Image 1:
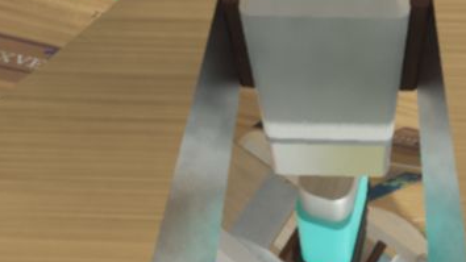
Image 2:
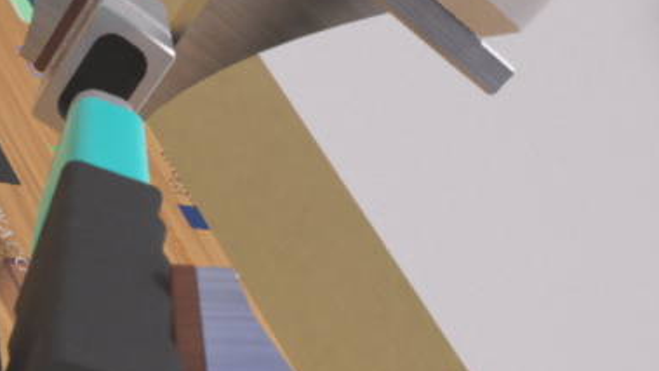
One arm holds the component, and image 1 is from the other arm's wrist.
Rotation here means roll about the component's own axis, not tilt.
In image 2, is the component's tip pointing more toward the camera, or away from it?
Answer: Away
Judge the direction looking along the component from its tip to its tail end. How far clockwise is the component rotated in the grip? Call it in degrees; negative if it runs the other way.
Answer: -19
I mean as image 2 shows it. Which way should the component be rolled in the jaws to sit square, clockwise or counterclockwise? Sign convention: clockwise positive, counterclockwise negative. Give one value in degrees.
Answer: -19
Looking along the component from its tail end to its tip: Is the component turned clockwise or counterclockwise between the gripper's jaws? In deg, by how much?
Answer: Clockwise, 19°
